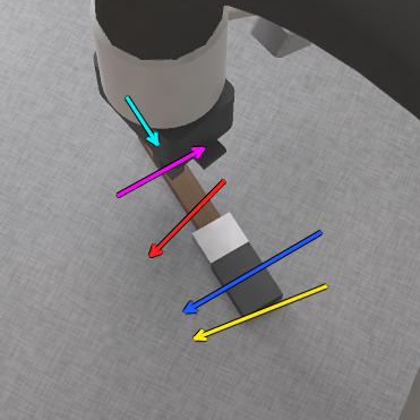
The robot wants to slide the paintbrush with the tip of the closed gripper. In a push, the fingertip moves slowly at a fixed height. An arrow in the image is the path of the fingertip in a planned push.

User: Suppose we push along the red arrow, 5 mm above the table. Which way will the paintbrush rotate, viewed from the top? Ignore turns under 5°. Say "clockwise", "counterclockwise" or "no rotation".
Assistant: counterclockwise
